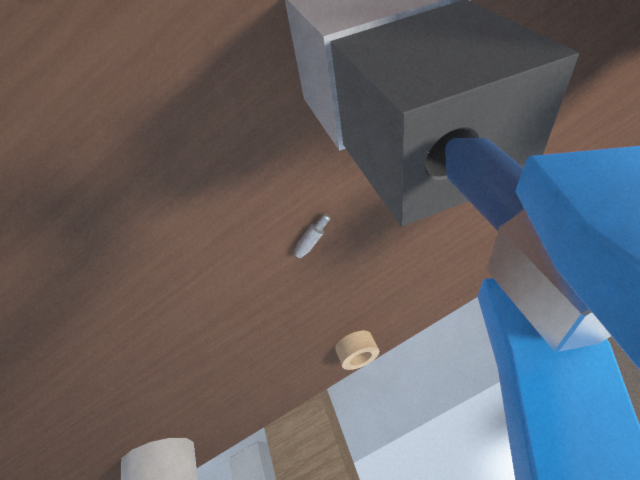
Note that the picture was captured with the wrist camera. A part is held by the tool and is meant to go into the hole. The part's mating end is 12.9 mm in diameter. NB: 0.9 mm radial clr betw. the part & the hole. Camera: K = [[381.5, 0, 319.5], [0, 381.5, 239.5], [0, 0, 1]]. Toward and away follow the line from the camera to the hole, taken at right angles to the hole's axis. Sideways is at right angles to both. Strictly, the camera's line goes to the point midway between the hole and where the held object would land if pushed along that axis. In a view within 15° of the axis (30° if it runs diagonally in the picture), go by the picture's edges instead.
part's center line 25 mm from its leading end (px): [517, 206]
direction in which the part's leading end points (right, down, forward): [-0.33, -0.68, 0.65]
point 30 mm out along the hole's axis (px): [530, 231]
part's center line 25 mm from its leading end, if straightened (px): [517, 206]
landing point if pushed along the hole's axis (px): [452, 144]
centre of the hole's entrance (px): [451, 154]
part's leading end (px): [452, 145]
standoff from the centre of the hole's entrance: 0.2 mm

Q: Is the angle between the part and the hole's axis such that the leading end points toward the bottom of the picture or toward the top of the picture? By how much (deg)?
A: 0°

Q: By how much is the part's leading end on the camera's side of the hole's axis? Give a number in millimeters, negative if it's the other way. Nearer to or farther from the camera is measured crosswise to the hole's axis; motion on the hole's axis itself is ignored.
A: +2.8
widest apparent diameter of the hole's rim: 60 px
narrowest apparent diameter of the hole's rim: 35 px
